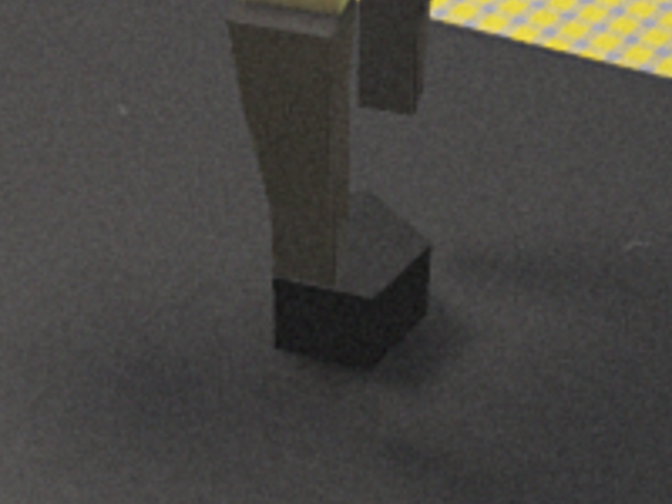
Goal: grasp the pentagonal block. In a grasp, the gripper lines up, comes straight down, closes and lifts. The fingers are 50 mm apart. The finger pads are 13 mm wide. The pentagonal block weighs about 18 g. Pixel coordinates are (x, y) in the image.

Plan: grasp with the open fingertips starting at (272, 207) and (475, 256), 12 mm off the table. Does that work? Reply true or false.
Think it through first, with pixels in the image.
Way in: clear.
The fingers overlap it by 11 mm from their tips.
They meet a corner or a slope.
That's too steep for friction to hold.
Answer: false
